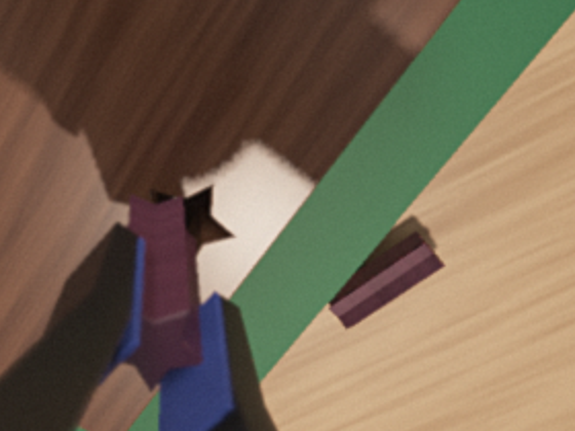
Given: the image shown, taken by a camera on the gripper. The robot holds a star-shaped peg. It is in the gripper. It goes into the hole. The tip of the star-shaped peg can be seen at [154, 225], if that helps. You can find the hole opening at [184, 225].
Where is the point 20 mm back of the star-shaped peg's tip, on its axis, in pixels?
[154, 285]
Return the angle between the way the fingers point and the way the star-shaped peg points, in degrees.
0
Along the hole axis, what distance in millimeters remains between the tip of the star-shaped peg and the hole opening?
6.6 mm
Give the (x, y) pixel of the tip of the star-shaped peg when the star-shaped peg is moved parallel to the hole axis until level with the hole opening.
[155, 209]
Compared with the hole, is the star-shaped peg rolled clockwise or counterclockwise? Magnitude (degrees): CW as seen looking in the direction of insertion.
7 deg clockwise
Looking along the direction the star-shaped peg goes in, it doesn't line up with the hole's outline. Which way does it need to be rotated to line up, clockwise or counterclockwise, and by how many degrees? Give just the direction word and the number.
counterclockwise 7
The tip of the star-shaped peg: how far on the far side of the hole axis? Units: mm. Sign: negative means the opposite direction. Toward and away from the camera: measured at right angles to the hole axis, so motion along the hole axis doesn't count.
-3.3
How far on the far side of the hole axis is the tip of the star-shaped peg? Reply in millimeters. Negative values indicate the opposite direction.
-3.3
